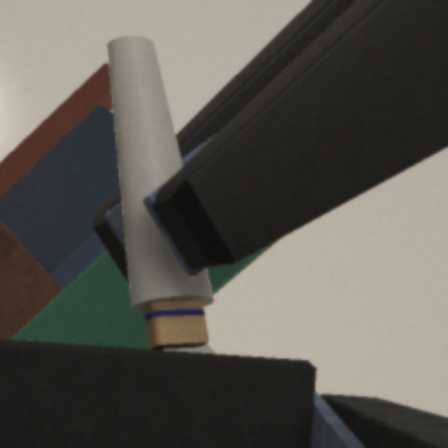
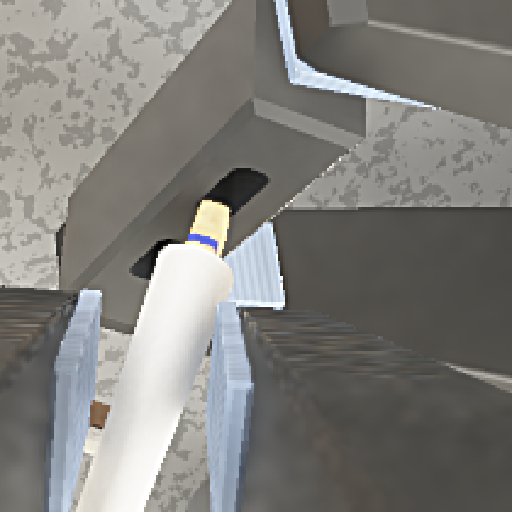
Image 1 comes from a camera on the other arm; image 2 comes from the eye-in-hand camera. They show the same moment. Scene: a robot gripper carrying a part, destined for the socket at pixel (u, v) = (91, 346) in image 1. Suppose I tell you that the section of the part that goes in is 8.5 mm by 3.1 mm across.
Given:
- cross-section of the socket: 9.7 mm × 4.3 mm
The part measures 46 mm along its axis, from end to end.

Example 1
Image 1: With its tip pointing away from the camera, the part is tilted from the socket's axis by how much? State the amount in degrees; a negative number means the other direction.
-10.5
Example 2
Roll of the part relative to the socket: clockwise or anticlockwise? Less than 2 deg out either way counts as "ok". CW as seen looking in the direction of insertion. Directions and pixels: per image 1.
anticlockwise
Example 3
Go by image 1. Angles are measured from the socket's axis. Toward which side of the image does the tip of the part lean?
Right
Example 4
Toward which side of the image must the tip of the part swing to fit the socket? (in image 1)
Left
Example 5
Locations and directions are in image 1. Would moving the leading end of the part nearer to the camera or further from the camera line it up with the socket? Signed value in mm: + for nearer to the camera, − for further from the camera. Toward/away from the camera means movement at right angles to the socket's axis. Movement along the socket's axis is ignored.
-0.2
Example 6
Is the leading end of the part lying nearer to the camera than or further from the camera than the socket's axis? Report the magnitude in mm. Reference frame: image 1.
nearer, 0.2 mm
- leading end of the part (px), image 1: (180, 346)
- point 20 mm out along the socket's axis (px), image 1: (101, 202)
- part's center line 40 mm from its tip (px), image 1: (136, 80)
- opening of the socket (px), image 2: (160, 260)
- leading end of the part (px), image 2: (214, 219)
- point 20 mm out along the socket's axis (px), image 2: (146, 426)
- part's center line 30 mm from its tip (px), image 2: (116, 490)
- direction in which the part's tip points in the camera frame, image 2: [0.34, -0.89, 0.30]
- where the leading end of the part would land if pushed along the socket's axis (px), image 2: (214, 212)
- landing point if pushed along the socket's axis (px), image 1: (179, 352)
